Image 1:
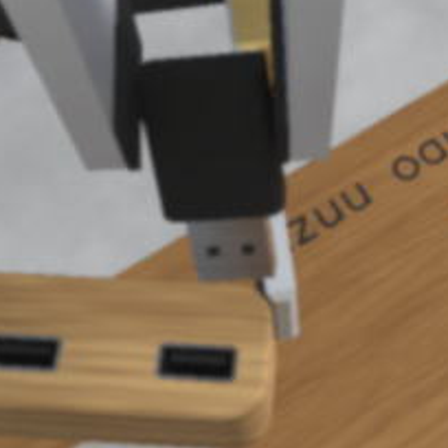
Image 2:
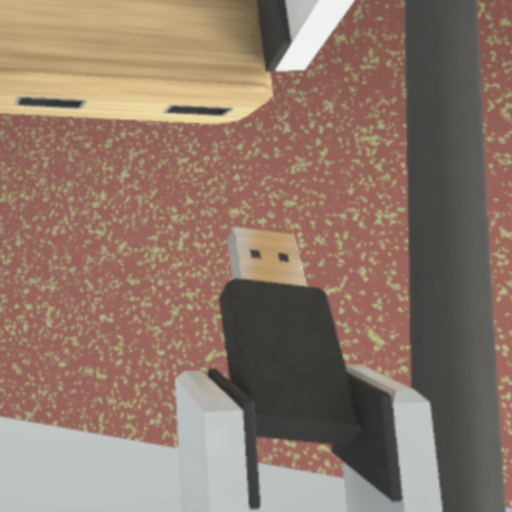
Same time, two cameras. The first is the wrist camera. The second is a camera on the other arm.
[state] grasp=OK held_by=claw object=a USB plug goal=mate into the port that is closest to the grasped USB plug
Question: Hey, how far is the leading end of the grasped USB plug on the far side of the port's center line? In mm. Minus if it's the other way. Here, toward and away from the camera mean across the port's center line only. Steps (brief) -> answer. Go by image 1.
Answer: Image 1: tip at (238,272), port at (196,362)
Image 2: tip at (260,236), port at (197,110)
Let g be the gap along the axis, d the offset away from image 1's camera, and s the offset to the right in image 1
s ≈ 10.0 mm
In image 1 it looks 10.8 mm out along the axis: 0.36 g + 0.93 d - 0.07 s = 10.8
In image 2 it looks 24.6 mm out along the axis: 0.96 g - 0.29 d + 0.01 s = 24.6
Solving: g = 26.2 mm, d = 2.2 mm
Final answer: 2.2

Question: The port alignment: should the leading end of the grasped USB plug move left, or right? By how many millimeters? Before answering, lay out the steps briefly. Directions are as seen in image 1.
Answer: Tip at (238,272), port at (196,362)
Gap along the axis ≈ 26.2 mm
Pushed straight in, it lands at (249,335)
Its miss has a component of 57.4 px right
Scale that way ≈ 5.76 px/mm
Offset = 57.4 / 5.76 = 10.0 mm
Final answer: Left, 10.0 mm

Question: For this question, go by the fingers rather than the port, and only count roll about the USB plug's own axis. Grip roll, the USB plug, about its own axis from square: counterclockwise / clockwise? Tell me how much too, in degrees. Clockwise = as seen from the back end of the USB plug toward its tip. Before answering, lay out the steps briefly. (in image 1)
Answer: Across its tip, its midline runs from (199,274) to (276,269)
Square in the fingers, that would run from (199,277) to (276,267)
So it's rolled about 6° clockwise
Final answer: Clockwise, 6°

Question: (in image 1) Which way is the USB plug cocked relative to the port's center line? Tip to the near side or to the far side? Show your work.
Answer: Tip at (238,272)
30 mm back along its center line: (206,98)
If it were straight, that would be at (220,172)
The difference has a component of 90.1 px to the far side
At about 6.24 px/mm, that's 90.1 / 6.24 = 14.4 mm
Its back end leans asin(14.4 / 30) = 29° that way, so its tip points to the near side
Final answer: Near side

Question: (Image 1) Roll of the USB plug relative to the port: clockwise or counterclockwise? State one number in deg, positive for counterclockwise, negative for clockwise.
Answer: 2

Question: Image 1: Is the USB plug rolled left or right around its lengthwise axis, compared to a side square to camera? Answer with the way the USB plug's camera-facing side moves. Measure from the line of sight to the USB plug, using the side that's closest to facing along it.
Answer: Left
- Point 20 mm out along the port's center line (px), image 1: (182,317)
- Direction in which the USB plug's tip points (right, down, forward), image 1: [0.12, 0.87, 0.47]
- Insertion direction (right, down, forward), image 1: [0.03, 0.54, 0.84]
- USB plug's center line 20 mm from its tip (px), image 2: (280,336)
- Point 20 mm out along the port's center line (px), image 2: (204,207)
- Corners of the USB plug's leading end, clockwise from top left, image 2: (233,225), (294,233), (286,247), (226,240)
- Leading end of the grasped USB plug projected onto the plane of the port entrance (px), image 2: (247,105)

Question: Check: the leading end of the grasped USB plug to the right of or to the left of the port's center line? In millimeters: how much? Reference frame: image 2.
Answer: Right, 10.1 mm

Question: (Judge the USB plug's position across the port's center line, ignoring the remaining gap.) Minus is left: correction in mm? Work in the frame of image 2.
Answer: -10.1 mm
